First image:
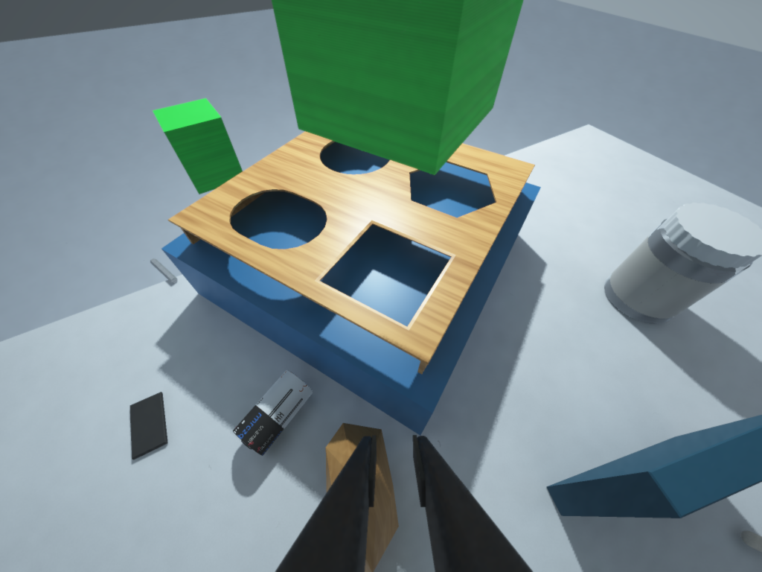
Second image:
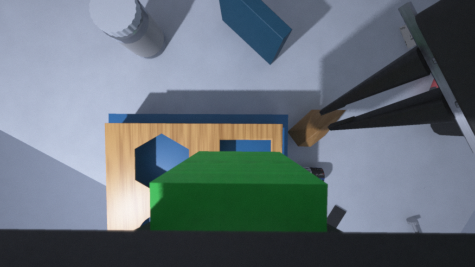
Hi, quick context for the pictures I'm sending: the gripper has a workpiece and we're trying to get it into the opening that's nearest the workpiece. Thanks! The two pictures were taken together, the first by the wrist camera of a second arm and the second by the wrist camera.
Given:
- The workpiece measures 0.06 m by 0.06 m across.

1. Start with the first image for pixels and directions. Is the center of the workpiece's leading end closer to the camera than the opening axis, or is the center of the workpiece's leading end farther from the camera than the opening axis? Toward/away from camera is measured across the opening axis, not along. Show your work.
The first image: leading end at (400, 118), opening at (387, 267)
The second image: leading end at (238, 191), opening at (245, 165)
Let g be the gap along the axis, d the offset away from the first image's camera, and s the offset to the right in the first image
s ≈ 2.9 mm
In the first image it looks 62.7 mm out along the axis: 0.65 g + 0.76 d - 0.01 s = 62.7
In the second image it looks -7.0 mm across the axis (right is positive): -0.94 d - 0.35 s = -7.0
Solving: g = 89.1 mm, d = 6.4 mm
Answer: farther

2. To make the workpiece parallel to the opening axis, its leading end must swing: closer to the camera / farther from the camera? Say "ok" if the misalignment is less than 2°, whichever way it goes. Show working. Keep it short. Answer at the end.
Leading end at (400, 118)
30 mm back along its center line: (405, 26)
If it were straight, that would be at (405, 26)
The difference has a component of 0.0 px closer to the camera
At about 0.83 px/mm, that's 0.0 / 0.83 = 0.0 mm
Its tail end leans asin(0.0 / 30) = 0° that way
Answer: ok
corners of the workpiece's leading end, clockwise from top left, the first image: (298, 129), (377, 79), (492, 108), (434, 175)
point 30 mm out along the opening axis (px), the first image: (389, 233)
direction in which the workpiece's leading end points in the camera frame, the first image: [-0.01, 0.60, 0.80]
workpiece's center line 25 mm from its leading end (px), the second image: (238, 205)
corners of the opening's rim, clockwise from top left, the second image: (219, 139), (271, 140), (270, 190), (219, 190)
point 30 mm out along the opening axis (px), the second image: (245, 171)
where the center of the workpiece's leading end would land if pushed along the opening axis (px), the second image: (239, 165)
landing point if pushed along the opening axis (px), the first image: (392, 260)
